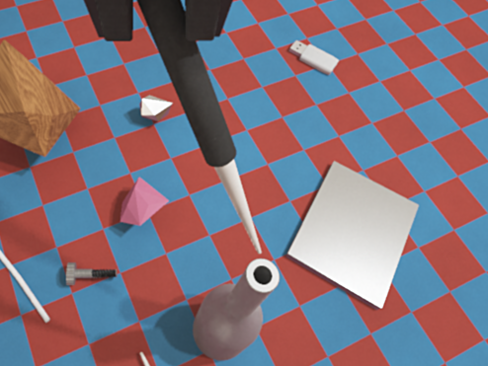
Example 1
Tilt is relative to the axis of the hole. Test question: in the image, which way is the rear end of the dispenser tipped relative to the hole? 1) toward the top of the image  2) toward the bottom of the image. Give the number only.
1
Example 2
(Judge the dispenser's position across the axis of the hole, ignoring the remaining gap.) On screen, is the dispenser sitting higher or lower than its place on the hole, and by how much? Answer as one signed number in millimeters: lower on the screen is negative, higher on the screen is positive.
+6.4 mm
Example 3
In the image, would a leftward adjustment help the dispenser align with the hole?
No
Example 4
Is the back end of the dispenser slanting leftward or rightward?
It slants leftward.
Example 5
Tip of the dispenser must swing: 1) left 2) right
1
